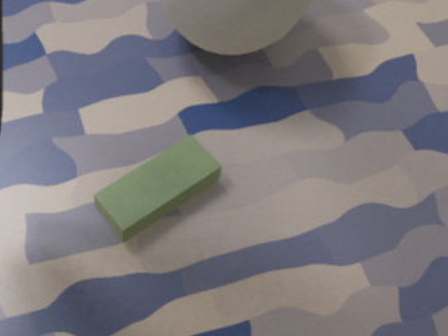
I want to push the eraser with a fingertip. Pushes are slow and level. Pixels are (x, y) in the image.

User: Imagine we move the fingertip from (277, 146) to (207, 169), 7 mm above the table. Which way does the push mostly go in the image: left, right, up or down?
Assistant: left

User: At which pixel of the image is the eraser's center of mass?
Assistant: (158, 187)

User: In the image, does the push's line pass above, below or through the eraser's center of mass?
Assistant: Through it

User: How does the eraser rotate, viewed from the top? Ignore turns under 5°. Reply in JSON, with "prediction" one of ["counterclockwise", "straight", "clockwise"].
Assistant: {"prediction": "straight"}
